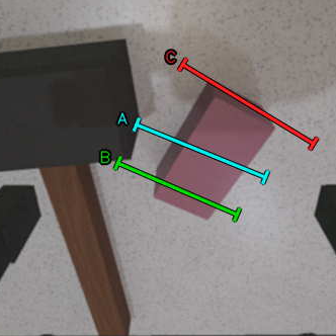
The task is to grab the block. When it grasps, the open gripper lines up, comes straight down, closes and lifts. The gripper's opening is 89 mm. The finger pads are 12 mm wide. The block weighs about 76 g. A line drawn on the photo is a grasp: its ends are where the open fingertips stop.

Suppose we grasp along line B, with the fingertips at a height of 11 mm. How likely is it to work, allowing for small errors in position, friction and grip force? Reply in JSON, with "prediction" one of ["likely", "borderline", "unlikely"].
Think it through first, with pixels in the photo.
Open fingertips: (117, 163) and (237, 214)
Way in: clear.
The fingers overlap it by 21 mm from their tips.
Width at the pads: 36 mm
Once gripped, the pads press on it head-on.
Weight: about 76 g
Center of mass: (208, 150), 35 mm horizontally from the middle of where it's gripped
The pads can hold that.
Answer: {"prediction": "likely"}
